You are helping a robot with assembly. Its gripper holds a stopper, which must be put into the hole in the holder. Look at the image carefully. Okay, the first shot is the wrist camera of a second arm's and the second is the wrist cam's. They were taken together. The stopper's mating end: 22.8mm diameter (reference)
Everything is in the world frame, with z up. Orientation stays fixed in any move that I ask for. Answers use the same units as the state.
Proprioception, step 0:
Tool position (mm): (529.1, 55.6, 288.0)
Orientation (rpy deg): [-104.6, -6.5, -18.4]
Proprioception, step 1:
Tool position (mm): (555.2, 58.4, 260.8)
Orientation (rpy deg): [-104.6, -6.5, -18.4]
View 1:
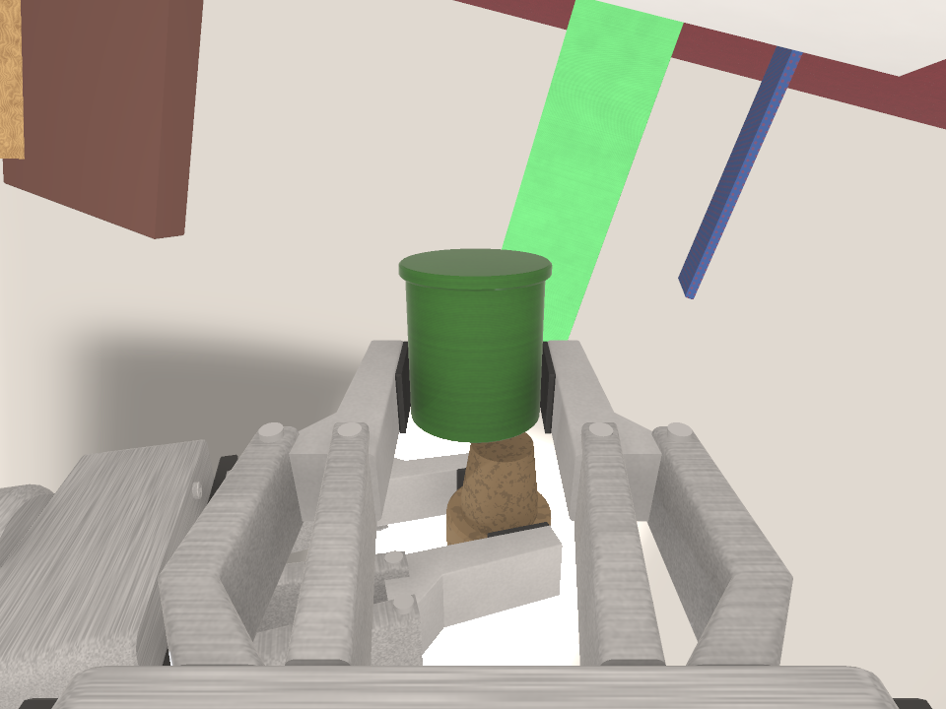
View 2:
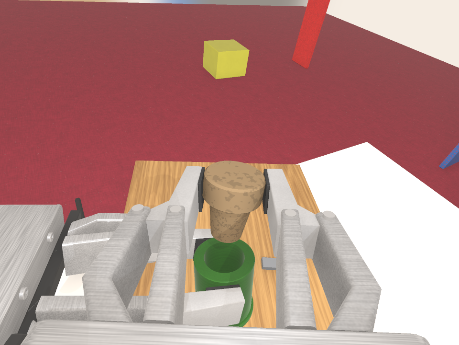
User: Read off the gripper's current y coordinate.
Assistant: 58.4 mm
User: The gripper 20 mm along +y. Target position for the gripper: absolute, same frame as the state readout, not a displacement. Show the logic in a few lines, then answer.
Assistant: Now at (555.2, 58.4, 260.8)
Move by (0.0, 20.0, 0.0)
x: 555.2 + 0.0 = 555.2
y: 58.4 + 20.0 = 78.4
z: 260.8 + 0.0 = 260.8
Answer: (555.2, 78.4, 260.8)
